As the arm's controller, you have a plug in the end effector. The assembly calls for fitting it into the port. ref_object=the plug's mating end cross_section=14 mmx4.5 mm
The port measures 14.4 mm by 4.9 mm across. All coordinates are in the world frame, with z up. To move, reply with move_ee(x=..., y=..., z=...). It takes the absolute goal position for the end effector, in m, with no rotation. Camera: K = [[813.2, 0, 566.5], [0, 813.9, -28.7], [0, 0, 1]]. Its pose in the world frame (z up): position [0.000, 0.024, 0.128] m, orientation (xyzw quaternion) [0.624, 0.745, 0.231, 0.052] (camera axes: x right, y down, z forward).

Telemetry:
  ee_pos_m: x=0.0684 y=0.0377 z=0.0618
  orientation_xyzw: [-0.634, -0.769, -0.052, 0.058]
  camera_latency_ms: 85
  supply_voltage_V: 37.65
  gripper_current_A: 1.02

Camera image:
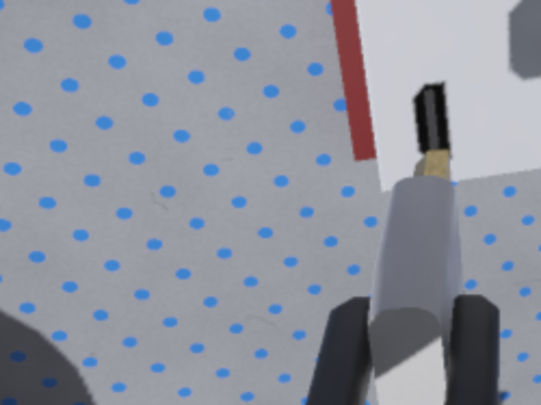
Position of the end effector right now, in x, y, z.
x=0.0684 y=0.0377 z=0.0618
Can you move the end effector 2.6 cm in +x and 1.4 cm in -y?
move_ee(x=0.0944, y=0.0237, z=0.0618)
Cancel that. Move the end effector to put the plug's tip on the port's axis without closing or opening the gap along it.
move_ee(x=0.0724, y=0.0393, z=0.0618)
